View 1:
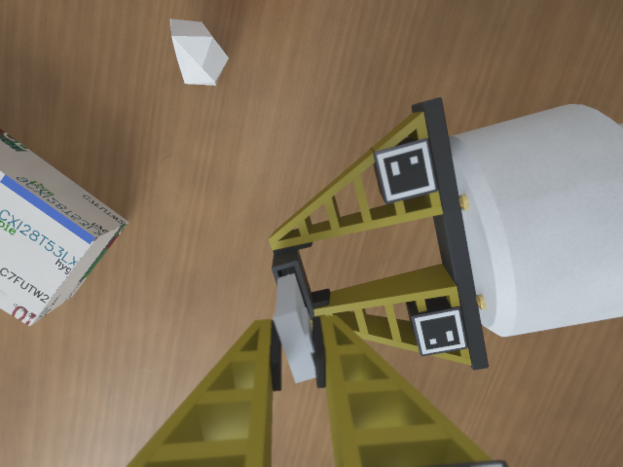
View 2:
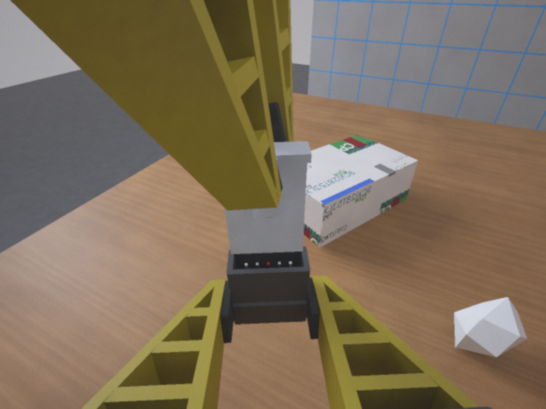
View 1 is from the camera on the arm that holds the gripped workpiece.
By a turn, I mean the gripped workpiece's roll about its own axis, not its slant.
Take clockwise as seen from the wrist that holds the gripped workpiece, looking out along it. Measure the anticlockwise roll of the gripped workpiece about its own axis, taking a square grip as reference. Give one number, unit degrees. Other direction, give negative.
14

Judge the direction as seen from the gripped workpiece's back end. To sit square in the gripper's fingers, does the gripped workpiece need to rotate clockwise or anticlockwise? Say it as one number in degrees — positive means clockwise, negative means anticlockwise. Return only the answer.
14

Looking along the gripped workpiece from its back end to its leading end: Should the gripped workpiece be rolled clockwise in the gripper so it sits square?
Yes
